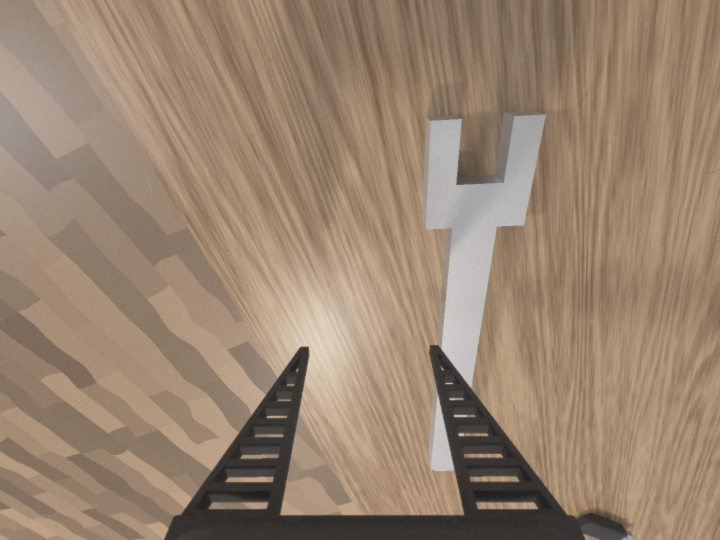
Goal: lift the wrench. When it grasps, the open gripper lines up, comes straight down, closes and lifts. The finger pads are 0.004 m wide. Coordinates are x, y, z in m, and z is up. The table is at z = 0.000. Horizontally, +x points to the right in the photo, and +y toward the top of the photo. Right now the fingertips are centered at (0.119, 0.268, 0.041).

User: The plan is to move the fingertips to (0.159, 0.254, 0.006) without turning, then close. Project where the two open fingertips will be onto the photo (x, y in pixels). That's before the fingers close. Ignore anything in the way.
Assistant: (399, 322) and (495, 321)

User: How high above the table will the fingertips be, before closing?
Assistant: 0.006 m

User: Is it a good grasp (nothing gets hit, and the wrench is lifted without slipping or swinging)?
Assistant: Yes.

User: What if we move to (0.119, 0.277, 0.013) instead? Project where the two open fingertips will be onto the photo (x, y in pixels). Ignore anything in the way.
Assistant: (315, 292) and (421, 291)

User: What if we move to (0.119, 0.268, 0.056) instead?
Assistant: (303, 378) and (435, 377)
